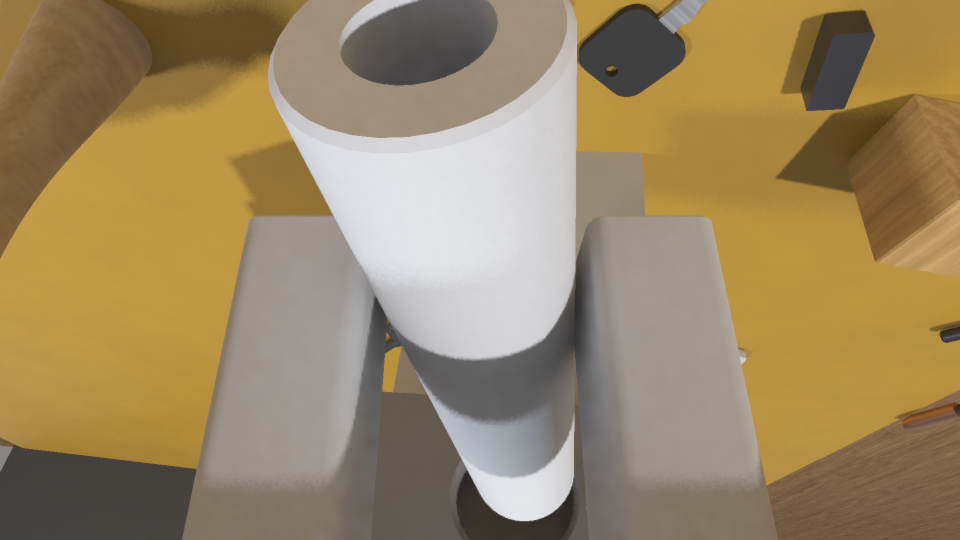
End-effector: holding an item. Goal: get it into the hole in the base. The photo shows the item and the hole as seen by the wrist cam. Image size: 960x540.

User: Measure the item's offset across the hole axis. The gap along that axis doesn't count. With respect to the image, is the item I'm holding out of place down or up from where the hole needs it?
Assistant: up

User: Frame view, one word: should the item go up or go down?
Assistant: down

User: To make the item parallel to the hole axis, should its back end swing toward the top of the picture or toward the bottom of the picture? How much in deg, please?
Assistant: Down, 0.6°

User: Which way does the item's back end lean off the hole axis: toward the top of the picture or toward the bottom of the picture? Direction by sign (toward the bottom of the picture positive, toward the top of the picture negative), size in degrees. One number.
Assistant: -0.6

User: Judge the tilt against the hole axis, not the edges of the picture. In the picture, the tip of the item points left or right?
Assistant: right

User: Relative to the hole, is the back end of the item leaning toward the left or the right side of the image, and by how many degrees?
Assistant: Toward the left side, 2.6 degrees
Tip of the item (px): [523, 468]
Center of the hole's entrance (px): [514, 495]
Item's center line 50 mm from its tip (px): [501, 376]
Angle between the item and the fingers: 95.9°
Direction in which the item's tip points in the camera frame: [0.13, 0.55, 0.83]
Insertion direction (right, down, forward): [0.08, 0.54, 0.84]

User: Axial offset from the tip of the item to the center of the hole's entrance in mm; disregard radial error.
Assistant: Can't tell exactly from nearly end-on: about 0 to 11 mm. A side view would help.
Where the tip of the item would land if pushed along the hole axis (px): [524, 476]
